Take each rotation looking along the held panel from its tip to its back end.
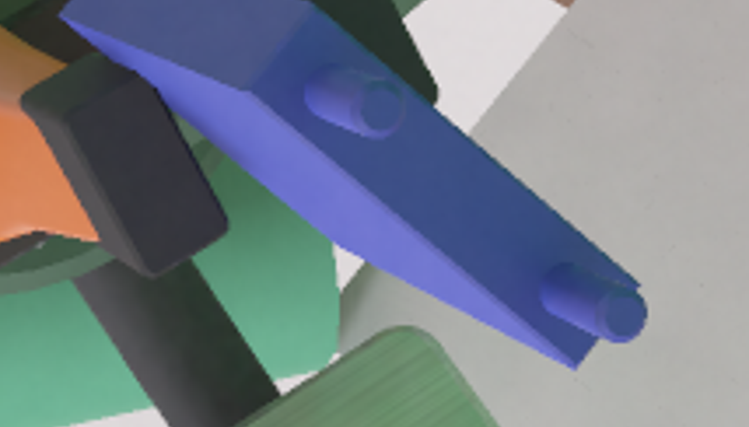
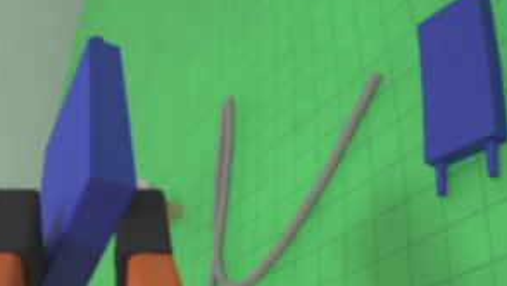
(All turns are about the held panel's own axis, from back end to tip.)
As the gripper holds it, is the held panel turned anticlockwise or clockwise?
Anticlockwise
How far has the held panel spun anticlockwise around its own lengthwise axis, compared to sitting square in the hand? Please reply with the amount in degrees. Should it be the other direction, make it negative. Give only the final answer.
20.6
